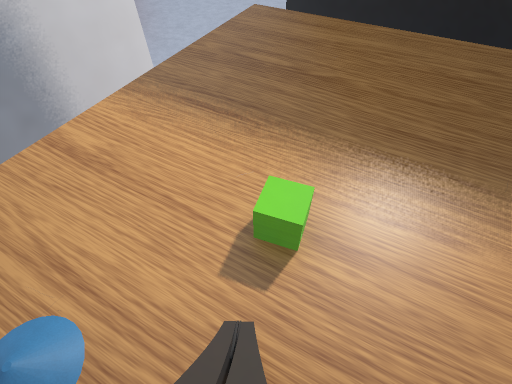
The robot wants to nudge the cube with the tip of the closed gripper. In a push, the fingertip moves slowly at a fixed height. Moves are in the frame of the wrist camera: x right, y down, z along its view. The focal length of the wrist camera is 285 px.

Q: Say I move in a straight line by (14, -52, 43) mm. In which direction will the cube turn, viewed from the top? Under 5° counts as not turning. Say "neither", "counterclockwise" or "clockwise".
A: clockwise

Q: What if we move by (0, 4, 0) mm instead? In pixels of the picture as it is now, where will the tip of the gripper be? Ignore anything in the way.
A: (239, 338)

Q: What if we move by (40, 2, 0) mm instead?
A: (326, 333)

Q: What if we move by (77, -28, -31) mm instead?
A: (452, 293)
